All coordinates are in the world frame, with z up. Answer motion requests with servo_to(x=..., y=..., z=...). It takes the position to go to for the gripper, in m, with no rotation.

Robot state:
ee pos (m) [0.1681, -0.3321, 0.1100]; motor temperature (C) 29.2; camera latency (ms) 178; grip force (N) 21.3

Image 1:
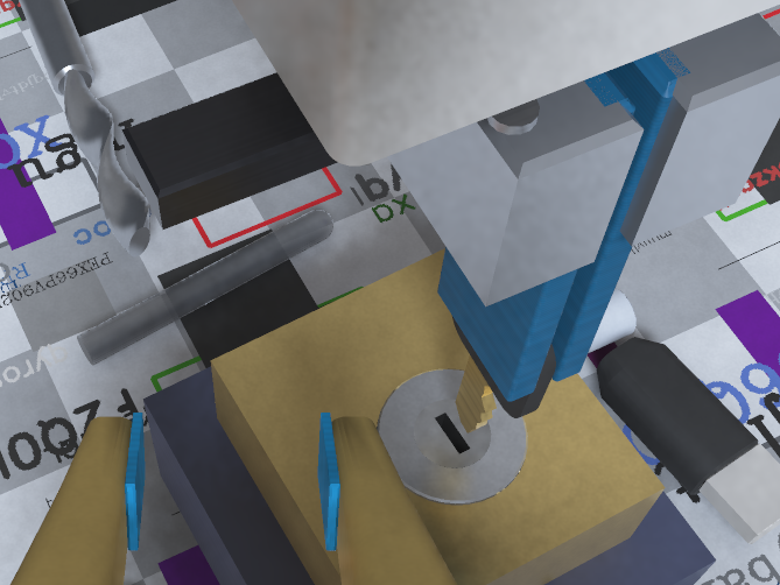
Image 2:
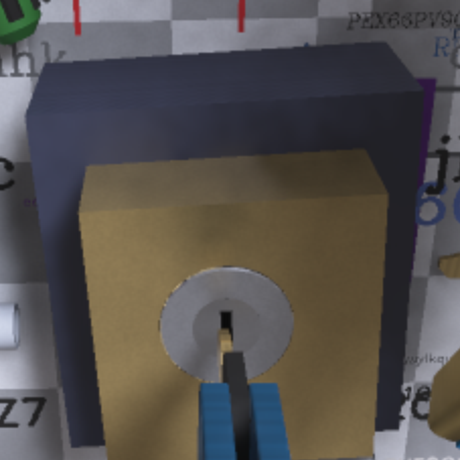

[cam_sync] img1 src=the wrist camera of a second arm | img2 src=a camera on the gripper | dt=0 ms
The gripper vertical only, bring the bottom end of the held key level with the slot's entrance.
servo_to(x=0.1681, y=-0.3321, z=0.1033)
